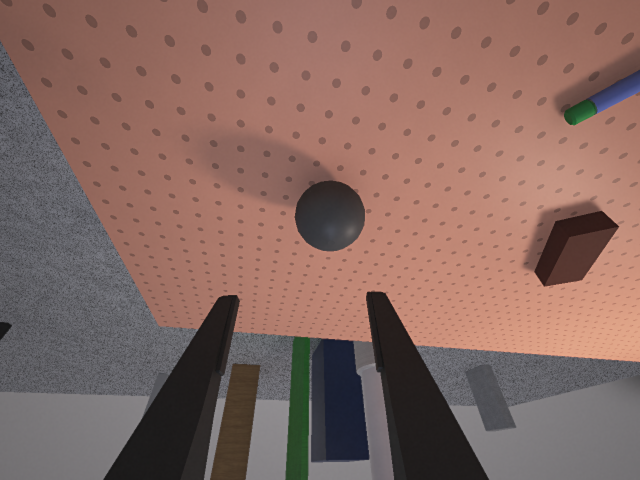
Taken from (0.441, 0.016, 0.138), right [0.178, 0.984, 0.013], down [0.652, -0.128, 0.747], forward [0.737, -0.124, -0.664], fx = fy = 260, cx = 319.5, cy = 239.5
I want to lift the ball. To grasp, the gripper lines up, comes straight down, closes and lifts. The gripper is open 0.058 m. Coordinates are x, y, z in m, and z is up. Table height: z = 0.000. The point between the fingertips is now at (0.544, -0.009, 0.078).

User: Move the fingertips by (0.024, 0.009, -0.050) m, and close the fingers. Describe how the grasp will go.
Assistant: It slips out as the fingers close.

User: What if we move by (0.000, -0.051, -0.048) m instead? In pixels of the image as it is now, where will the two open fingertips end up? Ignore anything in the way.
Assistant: (174, 234) and (269, 231)

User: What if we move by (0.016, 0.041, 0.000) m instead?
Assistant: (333, 305) and (454, 302)

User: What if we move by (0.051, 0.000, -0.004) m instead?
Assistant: (274, 331) and (369, 329)

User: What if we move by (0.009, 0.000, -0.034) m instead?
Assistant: (257, 252) and (359, 249)
